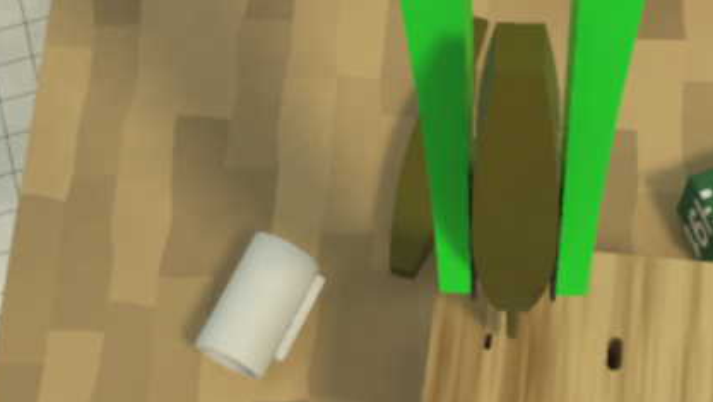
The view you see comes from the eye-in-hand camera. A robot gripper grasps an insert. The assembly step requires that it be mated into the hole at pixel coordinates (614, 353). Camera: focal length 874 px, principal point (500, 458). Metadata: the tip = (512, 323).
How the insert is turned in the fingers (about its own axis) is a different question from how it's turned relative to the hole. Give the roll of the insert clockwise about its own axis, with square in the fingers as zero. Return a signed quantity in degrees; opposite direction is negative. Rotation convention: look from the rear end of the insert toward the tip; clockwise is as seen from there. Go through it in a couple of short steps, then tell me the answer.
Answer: Across its tip, its midline runs from (506, 323) to (518, 323)
Square in the fingers, that would run from (506, 323) to (518, 323)
So it's rolled about 0°
Answer: 0
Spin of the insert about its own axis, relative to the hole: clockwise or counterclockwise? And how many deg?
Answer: 4° counterclockwise
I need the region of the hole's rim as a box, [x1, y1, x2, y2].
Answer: [606, 336, 622, 369]
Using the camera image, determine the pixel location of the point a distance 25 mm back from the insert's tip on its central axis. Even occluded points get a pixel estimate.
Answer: (513, 268)
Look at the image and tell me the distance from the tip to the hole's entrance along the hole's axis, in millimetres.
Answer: 5.6
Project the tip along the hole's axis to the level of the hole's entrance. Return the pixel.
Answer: (512, 333)
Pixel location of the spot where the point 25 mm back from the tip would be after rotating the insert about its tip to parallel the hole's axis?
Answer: (513, 268)
